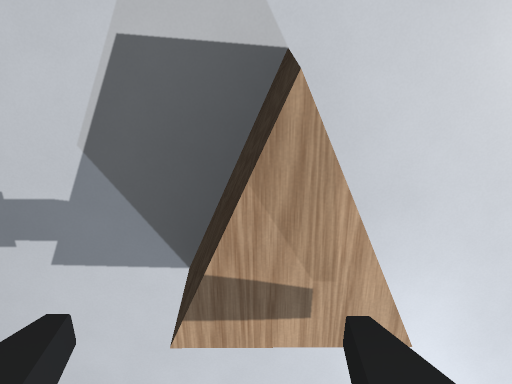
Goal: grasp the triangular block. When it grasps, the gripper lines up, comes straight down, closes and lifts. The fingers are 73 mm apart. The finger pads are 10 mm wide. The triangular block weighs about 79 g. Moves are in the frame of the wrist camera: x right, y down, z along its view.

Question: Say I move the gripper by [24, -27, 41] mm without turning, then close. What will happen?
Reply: It's held firmly, and lifts cleanly.

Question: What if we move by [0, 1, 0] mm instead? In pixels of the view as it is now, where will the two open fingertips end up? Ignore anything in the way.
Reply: [73, 331] and [344, 332]
